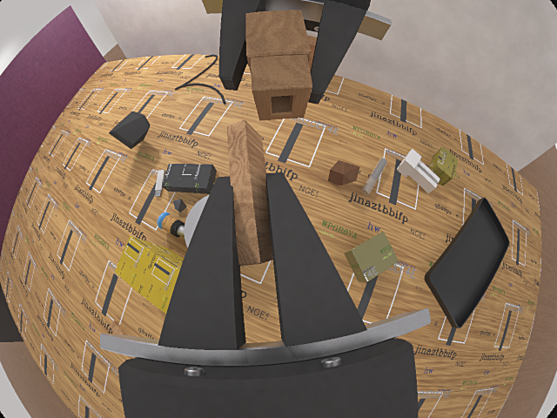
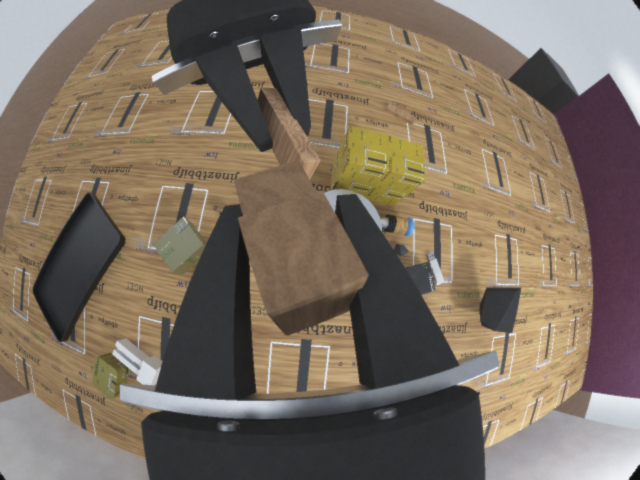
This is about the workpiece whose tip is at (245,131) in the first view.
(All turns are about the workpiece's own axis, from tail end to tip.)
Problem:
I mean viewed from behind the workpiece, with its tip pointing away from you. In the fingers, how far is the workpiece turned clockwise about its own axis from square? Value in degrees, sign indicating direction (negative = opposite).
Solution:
-23
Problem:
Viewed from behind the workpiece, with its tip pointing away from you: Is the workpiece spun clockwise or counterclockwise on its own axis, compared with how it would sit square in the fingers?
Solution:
Counterclockwise
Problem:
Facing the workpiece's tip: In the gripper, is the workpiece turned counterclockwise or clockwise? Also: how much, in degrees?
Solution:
Clockwise, 23°
